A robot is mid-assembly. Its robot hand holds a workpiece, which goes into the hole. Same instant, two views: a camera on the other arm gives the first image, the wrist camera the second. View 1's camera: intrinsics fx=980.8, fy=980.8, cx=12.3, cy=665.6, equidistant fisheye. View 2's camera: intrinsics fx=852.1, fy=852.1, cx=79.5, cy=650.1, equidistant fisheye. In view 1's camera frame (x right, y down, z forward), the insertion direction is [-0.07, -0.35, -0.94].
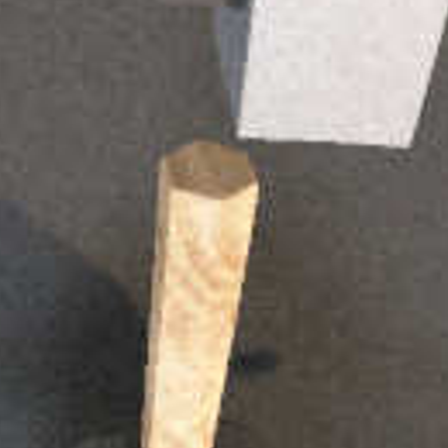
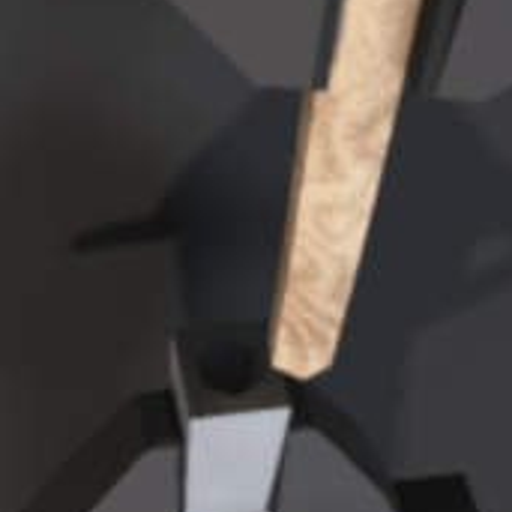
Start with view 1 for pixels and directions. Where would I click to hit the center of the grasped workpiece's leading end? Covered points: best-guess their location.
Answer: [209, 169]
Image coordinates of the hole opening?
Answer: [307, 85]
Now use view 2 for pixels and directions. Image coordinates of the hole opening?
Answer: [229, 367]
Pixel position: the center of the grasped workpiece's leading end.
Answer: [299, 353]
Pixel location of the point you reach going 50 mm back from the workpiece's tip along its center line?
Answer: [356, 62]
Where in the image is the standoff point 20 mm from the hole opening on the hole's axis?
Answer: [238, 283]
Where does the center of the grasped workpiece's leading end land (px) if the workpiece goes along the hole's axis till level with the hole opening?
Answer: [292, 381]
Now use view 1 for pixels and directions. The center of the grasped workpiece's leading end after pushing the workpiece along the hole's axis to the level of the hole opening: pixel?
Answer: [215, 106]
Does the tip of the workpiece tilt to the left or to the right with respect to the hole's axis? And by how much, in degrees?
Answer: 0°
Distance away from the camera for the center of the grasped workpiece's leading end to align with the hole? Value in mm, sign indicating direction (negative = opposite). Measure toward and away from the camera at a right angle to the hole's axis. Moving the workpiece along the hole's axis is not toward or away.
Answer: 5.7
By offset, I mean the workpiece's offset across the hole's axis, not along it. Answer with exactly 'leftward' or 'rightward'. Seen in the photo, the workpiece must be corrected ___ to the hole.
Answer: rightward
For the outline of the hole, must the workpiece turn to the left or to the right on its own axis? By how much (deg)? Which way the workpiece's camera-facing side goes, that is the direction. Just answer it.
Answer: left, 7°
